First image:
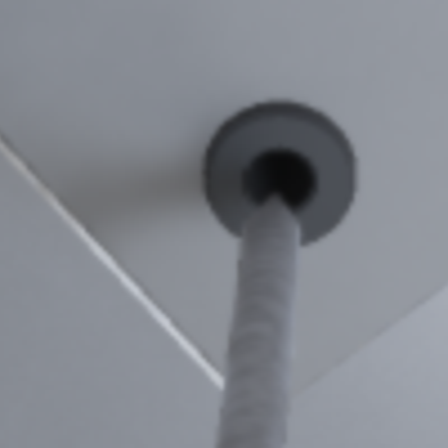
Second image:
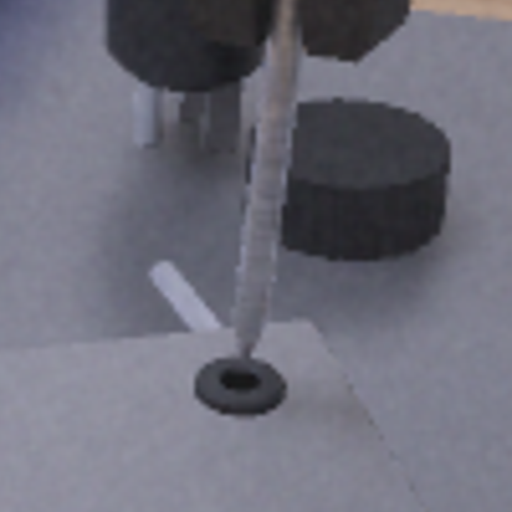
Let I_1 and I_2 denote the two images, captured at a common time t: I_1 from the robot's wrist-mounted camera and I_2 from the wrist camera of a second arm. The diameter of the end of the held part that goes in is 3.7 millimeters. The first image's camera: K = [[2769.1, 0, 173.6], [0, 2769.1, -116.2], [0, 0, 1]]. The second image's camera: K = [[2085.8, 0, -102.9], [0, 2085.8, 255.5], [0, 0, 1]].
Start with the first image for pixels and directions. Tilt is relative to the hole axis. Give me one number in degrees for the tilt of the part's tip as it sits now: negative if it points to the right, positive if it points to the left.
-3°

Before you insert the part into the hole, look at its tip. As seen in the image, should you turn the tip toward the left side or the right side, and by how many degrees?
The left side, 3 degrees

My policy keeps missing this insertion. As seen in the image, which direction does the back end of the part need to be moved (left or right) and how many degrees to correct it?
Right, 3 degrees
